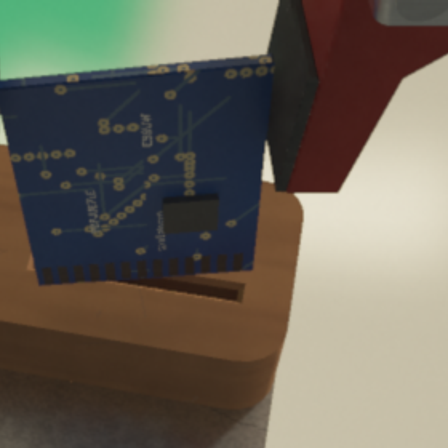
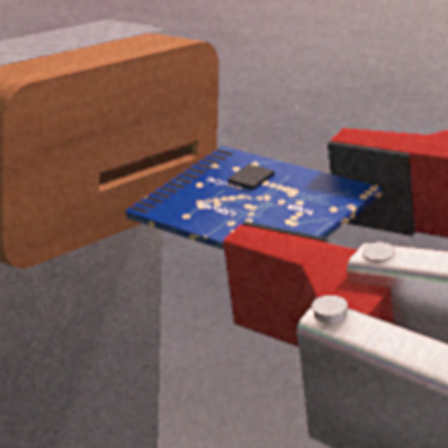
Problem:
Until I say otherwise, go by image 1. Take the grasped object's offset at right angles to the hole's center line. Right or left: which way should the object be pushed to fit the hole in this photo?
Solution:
It should be pushed to the left.
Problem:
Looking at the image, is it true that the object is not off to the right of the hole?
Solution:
No
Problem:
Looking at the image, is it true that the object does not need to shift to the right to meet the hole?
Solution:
Yes
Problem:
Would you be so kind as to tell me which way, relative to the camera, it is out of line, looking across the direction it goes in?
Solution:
Toward the camera
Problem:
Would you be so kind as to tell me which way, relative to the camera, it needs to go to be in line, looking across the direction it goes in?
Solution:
Away from the camera
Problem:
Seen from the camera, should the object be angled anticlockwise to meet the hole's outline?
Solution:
No
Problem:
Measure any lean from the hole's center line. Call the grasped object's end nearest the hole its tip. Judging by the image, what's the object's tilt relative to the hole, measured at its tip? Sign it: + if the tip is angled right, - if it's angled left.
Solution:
3°
